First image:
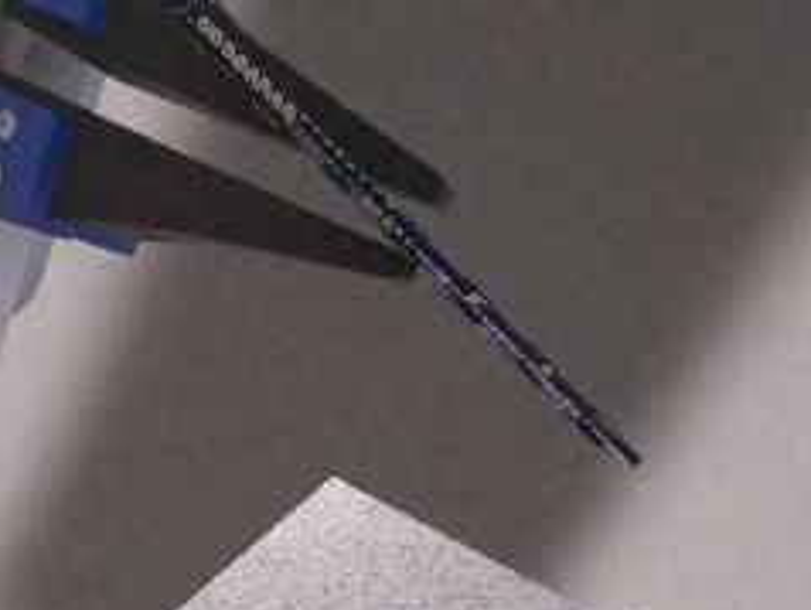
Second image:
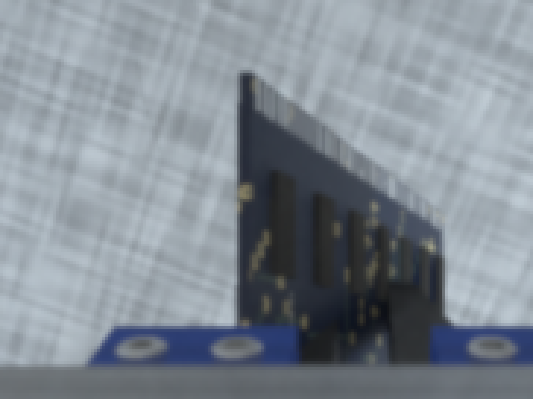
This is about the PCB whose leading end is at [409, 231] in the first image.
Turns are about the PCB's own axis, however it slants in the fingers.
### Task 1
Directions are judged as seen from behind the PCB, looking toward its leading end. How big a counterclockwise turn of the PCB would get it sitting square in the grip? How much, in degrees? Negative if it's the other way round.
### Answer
-17
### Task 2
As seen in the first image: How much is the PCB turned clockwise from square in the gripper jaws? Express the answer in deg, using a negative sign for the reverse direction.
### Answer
17
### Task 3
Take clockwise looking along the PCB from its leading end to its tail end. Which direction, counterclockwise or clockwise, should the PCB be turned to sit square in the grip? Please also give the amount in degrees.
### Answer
Counterclockwise, 17°
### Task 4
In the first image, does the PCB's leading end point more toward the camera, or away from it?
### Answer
Toward
